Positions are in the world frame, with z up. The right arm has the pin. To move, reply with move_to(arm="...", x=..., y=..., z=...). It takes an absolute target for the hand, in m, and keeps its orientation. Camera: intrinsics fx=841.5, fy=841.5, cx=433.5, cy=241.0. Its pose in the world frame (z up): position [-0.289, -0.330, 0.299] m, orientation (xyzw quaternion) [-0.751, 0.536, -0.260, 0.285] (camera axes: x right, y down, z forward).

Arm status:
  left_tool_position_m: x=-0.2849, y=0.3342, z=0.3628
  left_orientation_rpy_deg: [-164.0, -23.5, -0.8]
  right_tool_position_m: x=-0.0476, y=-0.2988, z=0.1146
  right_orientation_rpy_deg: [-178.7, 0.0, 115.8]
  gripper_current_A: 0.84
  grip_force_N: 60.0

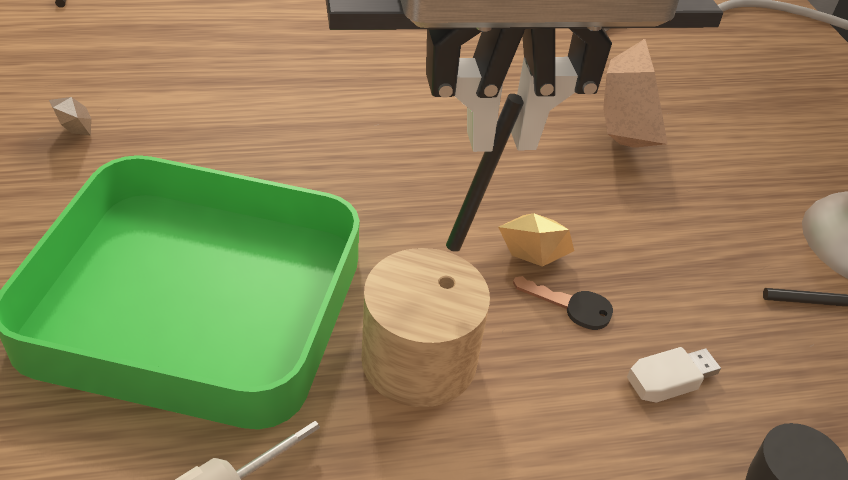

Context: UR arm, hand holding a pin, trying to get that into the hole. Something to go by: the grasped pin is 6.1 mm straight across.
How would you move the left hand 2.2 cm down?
move_to(arm="left", x=-0.2849, y=0.3342, z=0.3408)
